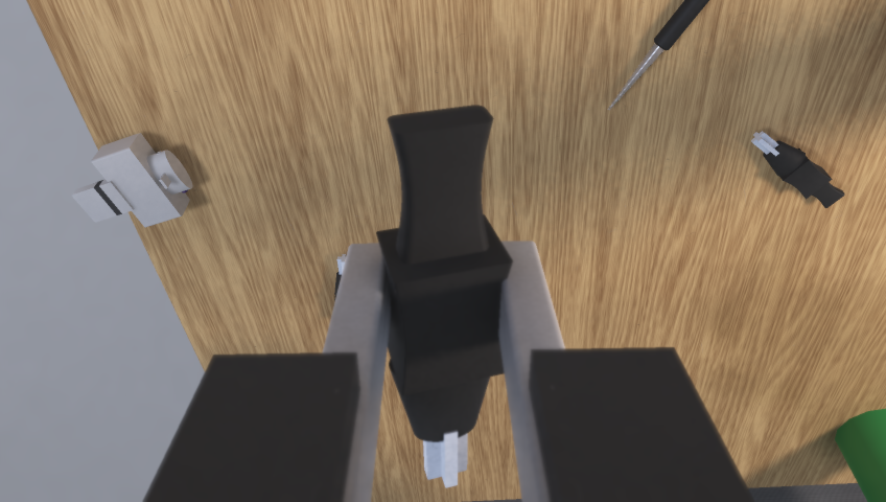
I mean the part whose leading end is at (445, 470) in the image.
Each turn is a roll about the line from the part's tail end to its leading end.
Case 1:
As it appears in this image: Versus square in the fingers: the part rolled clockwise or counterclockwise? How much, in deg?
counterclockwise, 15°

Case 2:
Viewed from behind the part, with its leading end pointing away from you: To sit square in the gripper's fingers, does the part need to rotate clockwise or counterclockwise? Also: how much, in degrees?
clockwise, 15°

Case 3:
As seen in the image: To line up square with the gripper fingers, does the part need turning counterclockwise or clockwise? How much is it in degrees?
clockwise, 15°

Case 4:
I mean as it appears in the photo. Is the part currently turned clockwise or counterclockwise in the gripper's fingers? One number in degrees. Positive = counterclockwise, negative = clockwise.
15
